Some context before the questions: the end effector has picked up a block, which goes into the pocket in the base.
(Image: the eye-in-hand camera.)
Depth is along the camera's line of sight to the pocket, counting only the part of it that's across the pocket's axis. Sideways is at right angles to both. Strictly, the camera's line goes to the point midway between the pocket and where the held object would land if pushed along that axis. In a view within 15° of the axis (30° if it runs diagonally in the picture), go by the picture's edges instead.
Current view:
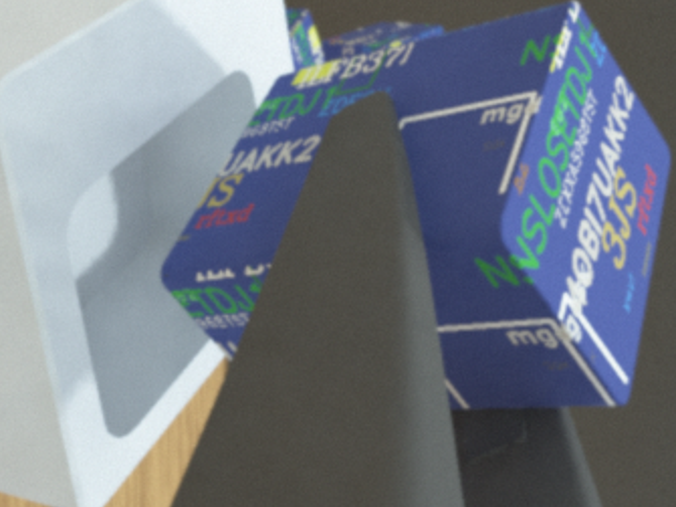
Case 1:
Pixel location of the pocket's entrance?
(187, 236)
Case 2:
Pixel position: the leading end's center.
(281, 232)
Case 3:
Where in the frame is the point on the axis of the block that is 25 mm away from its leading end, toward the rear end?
(406, 214)
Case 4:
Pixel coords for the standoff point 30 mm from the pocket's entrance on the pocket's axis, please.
(355, 262)
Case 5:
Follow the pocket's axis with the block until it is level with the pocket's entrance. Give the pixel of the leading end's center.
(204, 221)
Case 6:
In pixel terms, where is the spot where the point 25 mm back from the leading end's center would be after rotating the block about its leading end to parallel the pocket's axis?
(427, 253)
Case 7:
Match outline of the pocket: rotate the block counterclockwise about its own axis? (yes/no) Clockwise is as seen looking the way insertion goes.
no
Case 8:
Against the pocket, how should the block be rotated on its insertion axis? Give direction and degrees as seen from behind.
Clockwise 18°
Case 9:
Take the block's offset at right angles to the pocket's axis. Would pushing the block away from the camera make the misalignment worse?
Yes
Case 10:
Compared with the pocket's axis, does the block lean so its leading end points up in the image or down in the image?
down
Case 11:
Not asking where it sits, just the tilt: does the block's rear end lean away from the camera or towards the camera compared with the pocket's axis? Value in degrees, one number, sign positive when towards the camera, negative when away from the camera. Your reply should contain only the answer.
15
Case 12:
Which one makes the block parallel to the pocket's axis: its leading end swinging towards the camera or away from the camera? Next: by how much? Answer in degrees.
15° towards
